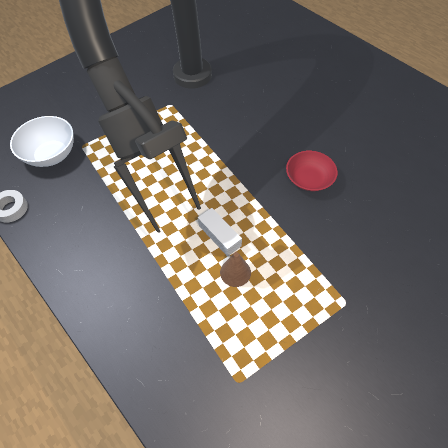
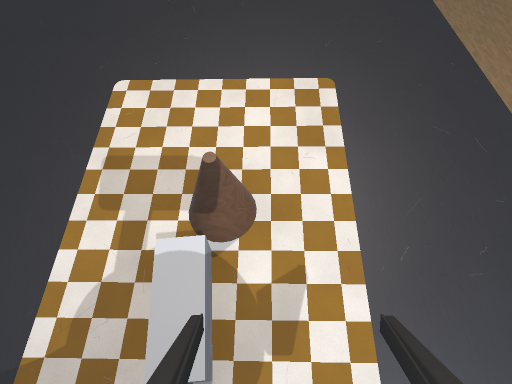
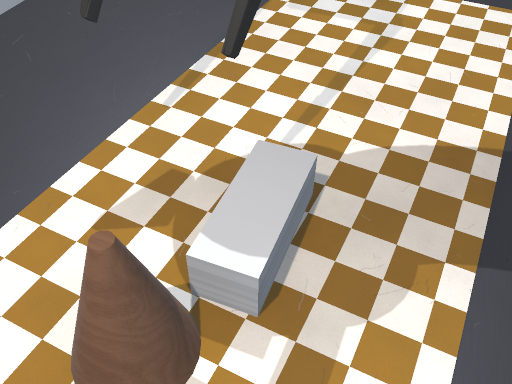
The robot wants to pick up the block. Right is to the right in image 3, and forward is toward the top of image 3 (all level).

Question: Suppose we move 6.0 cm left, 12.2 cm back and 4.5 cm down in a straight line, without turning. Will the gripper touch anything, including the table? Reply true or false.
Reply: true
